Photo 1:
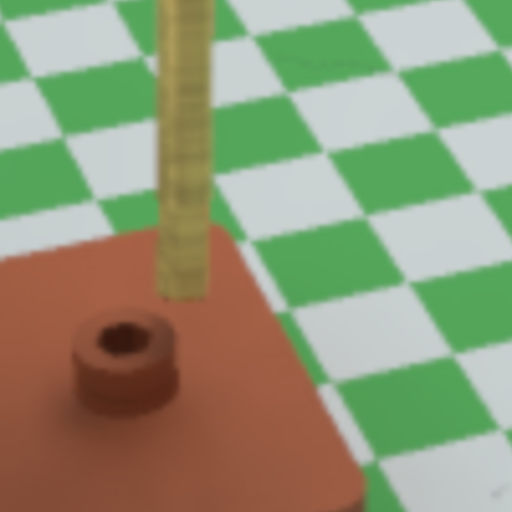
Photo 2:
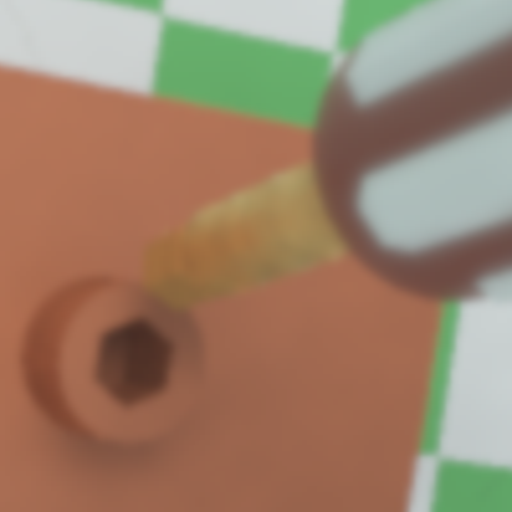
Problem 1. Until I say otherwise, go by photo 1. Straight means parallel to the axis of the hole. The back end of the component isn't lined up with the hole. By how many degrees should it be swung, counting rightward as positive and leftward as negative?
-4°

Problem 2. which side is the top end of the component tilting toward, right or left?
right

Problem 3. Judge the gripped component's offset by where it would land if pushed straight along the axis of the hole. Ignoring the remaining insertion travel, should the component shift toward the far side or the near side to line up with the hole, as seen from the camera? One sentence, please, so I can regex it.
It should shift toward the near side.

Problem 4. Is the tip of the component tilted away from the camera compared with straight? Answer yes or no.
no

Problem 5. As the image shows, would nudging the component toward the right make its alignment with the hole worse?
Yes

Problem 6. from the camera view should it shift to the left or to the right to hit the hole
to the left

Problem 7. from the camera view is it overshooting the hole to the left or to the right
to the right
